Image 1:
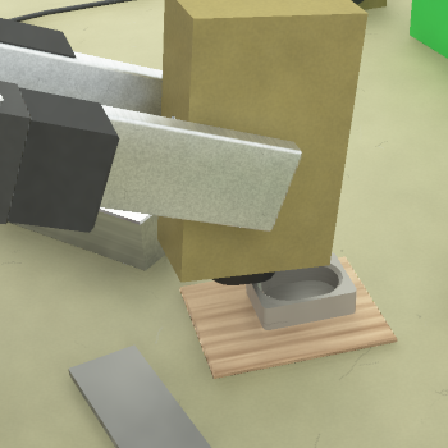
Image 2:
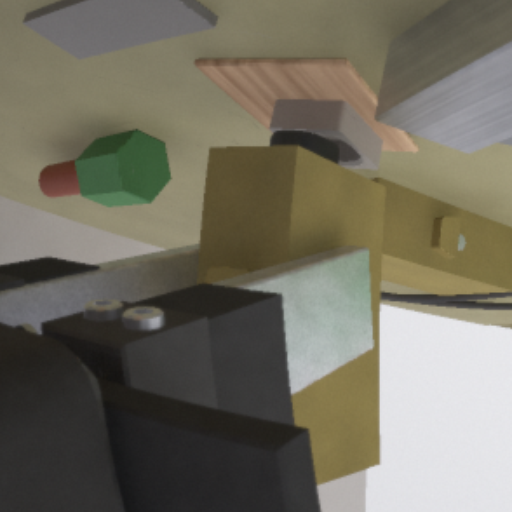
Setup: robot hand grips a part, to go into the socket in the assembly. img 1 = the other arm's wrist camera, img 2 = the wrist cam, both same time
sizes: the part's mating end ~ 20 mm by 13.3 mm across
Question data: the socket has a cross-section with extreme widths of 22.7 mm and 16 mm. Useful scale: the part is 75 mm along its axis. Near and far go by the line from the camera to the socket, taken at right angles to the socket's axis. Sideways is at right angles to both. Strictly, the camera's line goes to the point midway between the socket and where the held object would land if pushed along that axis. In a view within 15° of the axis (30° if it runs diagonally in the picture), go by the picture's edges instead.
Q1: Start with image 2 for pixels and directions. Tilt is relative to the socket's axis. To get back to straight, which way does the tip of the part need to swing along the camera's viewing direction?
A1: Away from the camera
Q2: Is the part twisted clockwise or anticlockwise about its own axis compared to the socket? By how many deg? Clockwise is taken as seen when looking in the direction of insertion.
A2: 4° anticlockwise
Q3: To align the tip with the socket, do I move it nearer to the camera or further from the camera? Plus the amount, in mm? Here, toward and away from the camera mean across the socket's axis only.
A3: 16.0 mm further
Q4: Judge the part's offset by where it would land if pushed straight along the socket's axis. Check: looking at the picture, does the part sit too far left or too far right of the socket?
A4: Too far left
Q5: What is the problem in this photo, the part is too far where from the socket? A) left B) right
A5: A
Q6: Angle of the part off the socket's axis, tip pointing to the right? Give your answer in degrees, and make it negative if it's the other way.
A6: -5
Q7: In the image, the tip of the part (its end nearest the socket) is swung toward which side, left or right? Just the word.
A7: left
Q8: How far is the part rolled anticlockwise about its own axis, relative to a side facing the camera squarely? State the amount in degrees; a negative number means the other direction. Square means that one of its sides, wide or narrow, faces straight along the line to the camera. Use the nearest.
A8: 33
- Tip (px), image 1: [240, 272]
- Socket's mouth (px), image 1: [300, 279]
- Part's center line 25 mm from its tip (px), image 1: [248, 192]
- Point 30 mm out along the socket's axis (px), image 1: [300, 187]
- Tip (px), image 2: [306, 140]
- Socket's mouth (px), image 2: [325, 149]
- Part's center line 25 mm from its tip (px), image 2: [296, 248]
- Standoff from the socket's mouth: 3.9 mm
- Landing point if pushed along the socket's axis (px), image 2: [309, 125]
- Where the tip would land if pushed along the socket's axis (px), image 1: [241, 283]
